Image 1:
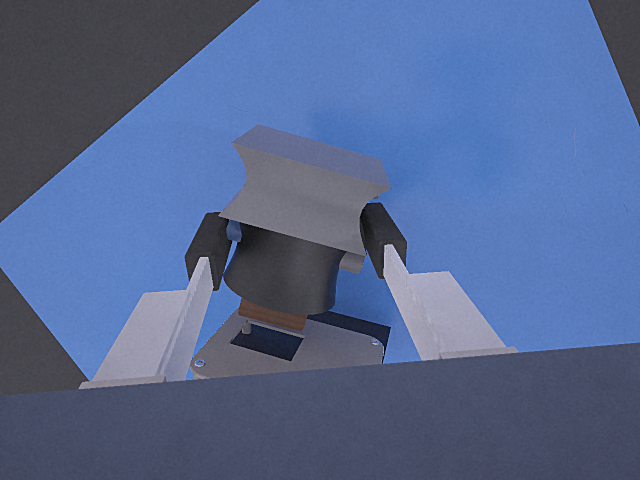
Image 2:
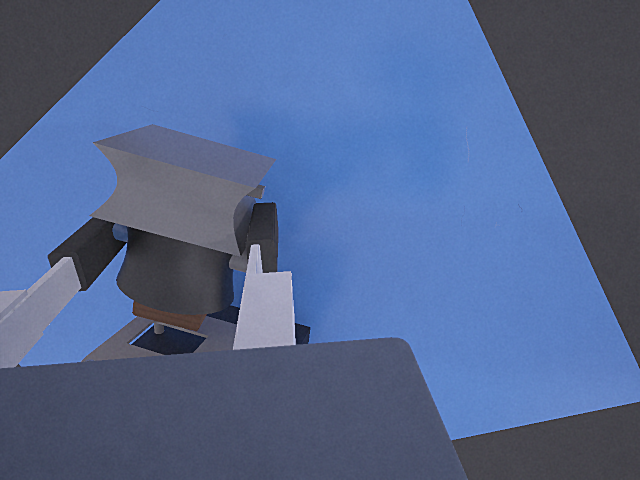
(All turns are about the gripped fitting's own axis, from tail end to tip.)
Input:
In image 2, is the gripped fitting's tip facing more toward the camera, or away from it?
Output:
away
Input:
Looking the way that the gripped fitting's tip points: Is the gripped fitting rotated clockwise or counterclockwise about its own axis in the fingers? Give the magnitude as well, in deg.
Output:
clockwise, 8°
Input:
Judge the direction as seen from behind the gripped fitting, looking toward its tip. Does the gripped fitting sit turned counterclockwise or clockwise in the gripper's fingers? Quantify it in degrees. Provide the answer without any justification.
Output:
clockwise, 8°
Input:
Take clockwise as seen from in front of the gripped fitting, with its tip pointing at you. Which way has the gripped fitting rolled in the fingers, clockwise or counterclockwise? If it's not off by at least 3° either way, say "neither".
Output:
counterclockwise
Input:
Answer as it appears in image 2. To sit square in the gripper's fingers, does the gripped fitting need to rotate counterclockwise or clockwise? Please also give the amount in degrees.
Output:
counterclockwise, 8°
